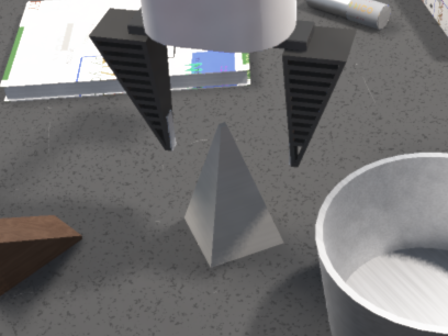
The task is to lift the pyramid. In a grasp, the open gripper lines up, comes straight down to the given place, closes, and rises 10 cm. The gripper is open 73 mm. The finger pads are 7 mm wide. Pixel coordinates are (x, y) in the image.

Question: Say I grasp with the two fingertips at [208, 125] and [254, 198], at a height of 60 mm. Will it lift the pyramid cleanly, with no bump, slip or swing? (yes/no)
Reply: yes
